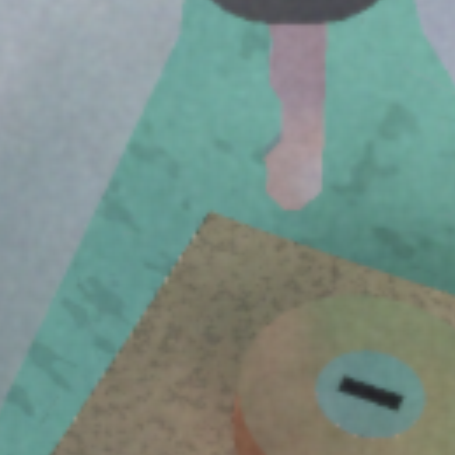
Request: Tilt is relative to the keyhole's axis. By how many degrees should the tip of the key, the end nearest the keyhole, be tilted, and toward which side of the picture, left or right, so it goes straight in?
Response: 7° to the left
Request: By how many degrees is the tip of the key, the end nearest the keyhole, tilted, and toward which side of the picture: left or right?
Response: 7° to the right
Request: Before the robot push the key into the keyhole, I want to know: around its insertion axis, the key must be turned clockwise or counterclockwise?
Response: Clockwise
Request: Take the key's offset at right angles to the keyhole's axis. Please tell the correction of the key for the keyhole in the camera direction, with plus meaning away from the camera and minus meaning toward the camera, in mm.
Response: -19.8 mm
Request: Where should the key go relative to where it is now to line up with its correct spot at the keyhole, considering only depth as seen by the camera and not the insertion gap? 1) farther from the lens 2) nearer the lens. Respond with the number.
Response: 2
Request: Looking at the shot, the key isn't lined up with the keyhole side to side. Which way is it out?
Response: Left
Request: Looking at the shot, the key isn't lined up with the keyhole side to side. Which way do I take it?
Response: Right
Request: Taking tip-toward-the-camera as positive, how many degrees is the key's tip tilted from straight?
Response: 4 degrees
